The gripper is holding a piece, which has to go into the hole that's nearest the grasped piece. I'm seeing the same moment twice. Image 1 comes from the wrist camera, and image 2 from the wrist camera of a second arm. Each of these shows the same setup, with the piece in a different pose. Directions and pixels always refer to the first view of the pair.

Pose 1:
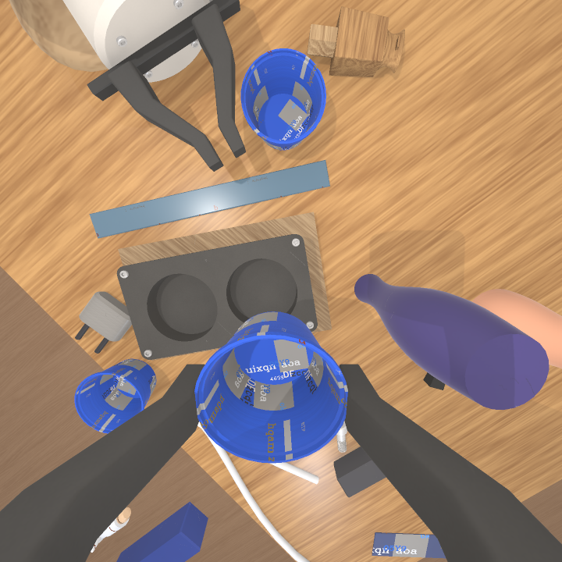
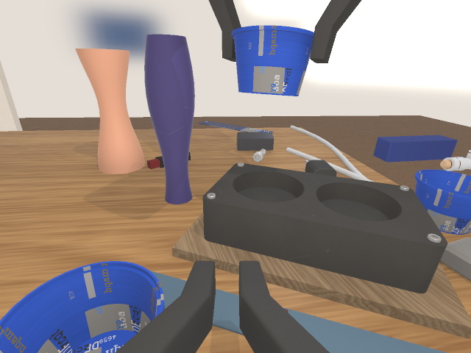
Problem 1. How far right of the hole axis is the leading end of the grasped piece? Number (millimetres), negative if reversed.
11.9
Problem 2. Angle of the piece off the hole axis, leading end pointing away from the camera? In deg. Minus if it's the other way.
-5.3
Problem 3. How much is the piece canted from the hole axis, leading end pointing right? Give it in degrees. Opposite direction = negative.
-1.1
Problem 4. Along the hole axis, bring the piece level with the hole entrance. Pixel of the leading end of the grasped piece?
[276, 312]

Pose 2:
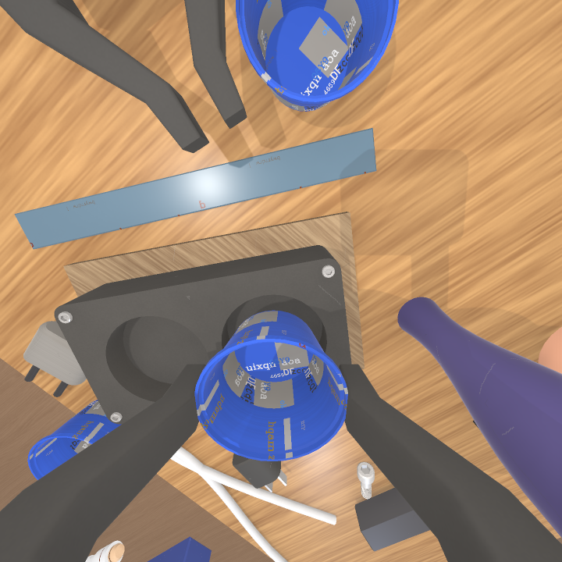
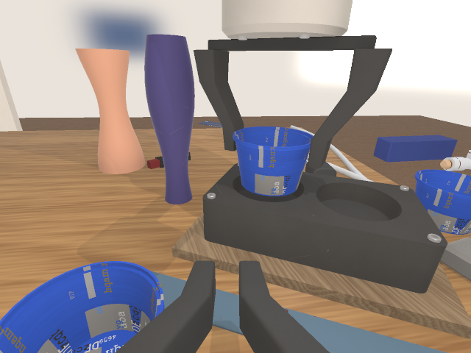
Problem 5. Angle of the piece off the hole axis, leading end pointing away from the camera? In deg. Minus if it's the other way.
0.0
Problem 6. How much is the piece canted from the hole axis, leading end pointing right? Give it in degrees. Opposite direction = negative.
0.0
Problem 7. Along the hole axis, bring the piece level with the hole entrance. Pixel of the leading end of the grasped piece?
[274, 348]

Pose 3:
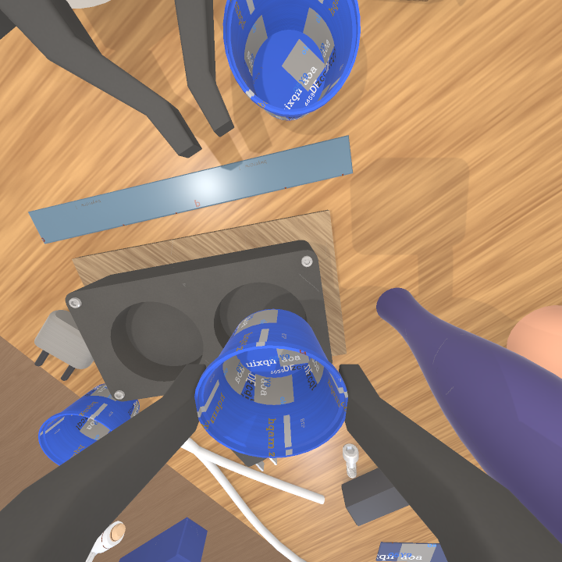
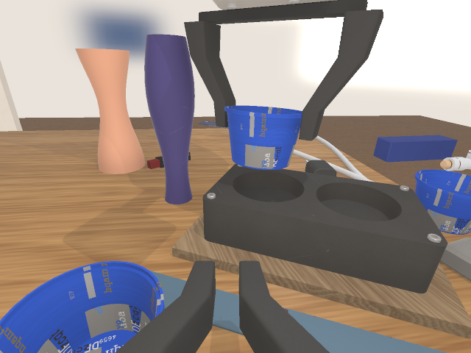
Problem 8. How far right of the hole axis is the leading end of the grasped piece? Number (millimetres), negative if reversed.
7.4
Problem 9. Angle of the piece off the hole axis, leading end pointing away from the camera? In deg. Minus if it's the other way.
-4.6
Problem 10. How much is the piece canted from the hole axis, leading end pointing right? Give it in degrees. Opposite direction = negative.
-0.4
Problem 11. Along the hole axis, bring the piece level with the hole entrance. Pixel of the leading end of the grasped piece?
[274, 328]

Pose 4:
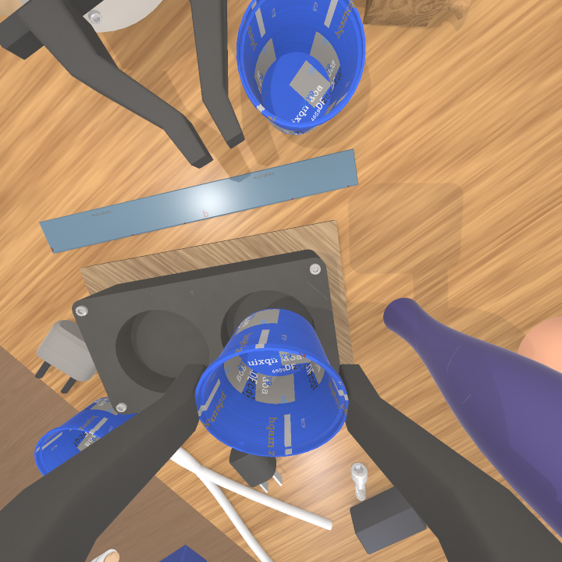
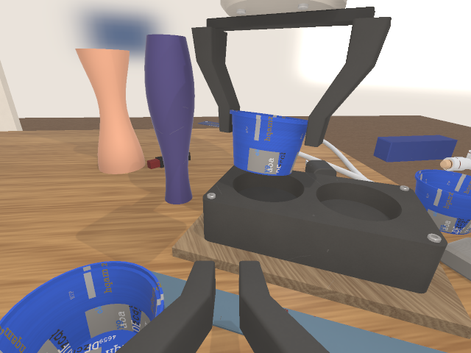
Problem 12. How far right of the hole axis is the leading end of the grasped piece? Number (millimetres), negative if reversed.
4.0
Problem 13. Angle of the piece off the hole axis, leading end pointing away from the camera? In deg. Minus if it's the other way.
-9.7
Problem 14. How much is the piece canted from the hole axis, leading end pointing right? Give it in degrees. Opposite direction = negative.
0.8
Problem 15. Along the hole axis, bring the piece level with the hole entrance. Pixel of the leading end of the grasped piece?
[276, 332]

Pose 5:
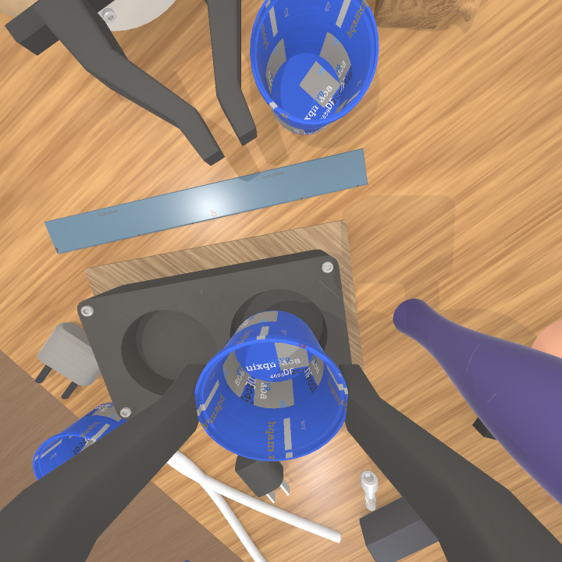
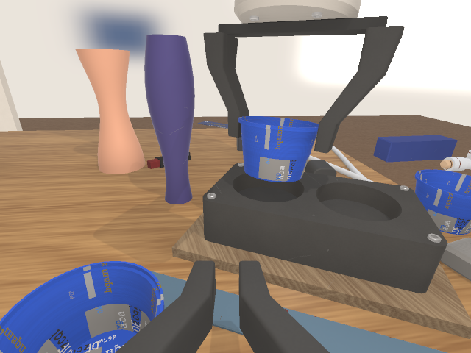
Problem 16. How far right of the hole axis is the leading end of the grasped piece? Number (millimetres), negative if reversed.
-2.1
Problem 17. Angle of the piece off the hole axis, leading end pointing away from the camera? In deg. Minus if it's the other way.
-5.6
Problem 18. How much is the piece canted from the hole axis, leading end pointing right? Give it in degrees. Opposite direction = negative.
0.2
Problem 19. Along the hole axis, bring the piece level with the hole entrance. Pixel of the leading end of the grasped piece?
[274, 339]

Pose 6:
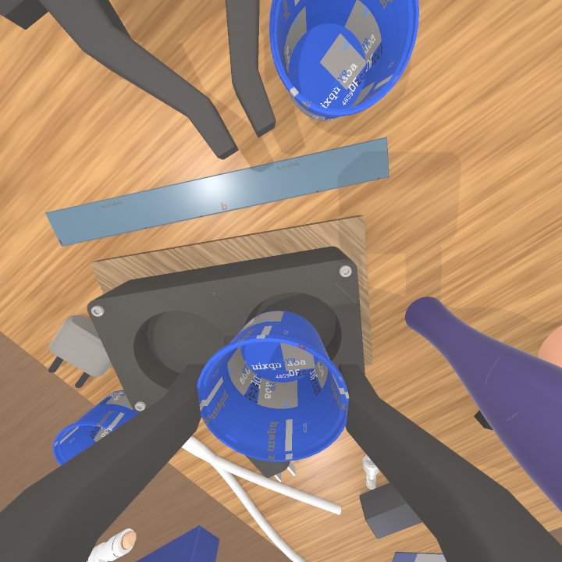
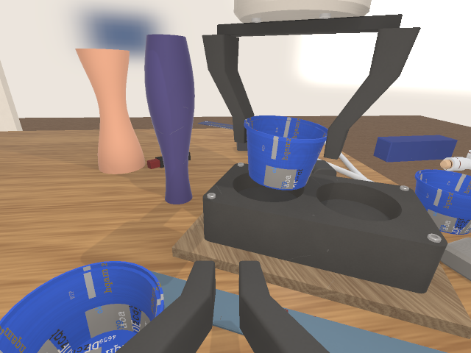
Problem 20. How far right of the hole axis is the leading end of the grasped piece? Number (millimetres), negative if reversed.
-6.1
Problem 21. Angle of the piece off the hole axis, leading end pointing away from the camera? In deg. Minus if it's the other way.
0.6
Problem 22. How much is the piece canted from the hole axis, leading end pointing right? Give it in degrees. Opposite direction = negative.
4.7
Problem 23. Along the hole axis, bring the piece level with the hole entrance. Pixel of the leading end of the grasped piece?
[280, 339]
